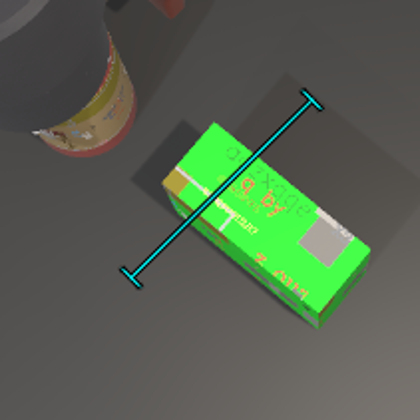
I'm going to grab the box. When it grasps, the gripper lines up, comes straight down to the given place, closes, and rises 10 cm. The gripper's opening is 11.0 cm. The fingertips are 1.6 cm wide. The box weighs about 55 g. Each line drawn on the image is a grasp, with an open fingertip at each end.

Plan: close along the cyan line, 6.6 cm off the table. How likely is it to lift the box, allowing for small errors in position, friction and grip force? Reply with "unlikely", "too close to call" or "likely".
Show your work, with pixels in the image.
Open fingertips: (131, 277) and (312, 100)
Way in: clear.
The fingers overlap it by 0.7 cm from their tips.
Width at the pads: 3.5 cm
Once gripped, the pads press on it about 5° from head-on.
Weight: about 55 g
Center of mass: (268, 230), 2.3 cm horizontally from the middle of where it's gripped
The pads can hold that.
Answer: likely
